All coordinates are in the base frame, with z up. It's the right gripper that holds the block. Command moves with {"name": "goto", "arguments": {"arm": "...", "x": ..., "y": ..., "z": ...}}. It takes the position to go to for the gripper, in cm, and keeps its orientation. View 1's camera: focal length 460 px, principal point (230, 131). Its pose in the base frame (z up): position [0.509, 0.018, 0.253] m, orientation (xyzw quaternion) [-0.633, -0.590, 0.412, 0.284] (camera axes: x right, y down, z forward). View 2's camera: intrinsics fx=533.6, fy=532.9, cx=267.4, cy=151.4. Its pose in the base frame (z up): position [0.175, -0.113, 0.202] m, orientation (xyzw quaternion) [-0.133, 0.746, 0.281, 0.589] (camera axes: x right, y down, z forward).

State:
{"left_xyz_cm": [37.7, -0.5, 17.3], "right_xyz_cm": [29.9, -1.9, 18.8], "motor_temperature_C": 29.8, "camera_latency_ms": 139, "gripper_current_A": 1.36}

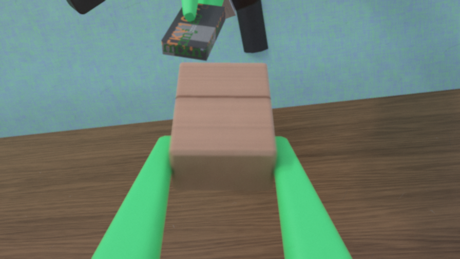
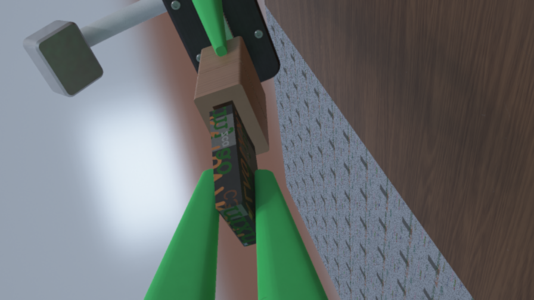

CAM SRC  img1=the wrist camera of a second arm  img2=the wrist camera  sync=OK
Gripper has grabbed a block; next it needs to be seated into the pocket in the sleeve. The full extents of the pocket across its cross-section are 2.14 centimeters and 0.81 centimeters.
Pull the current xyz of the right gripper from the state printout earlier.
[29.9, -1.9, 18.8]
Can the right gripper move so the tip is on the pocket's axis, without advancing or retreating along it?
{"name": "goto", "arguments": {"arm": "right", "x": 30.0, "y": 0.0, "z": 19.2}}
